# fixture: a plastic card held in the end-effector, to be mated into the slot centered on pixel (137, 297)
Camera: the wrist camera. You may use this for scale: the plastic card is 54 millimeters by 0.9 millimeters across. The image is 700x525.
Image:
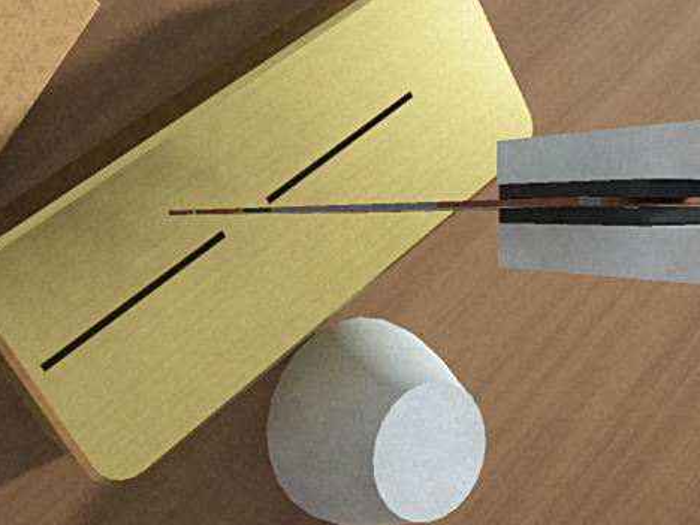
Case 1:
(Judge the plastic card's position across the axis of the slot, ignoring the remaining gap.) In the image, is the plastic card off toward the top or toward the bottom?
Top

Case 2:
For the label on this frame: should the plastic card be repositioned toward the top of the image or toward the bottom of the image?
Bottom

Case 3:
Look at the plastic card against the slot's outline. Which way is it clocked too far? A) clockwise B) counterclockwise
A

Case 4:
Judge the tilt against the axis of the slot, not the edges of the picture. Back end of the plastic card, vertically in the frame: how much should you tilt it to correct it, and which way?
7°, down

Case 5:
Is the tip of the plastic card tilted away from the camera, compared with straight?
No

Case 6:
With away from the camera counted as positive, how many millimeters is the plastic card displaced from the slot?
8 mm

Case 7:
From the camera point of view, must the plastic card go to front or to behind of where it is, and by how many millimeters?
To front, 8 mm
